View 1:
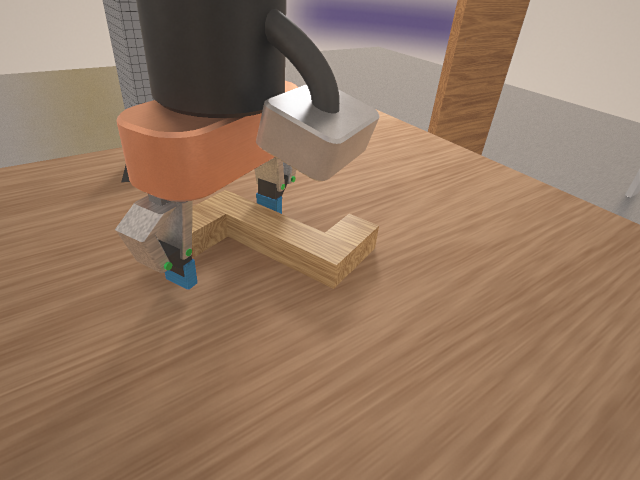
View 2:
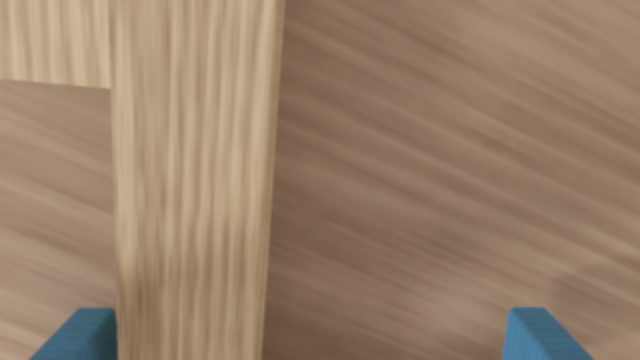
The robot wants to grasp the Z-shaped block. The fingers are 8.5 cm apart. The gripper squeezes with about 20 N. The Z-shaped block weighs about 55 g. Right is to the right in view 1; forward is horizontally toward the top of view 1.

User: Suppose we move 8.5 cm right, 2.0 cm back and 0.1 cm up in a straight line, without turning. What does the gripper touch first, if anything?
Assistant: The Z-shaped block
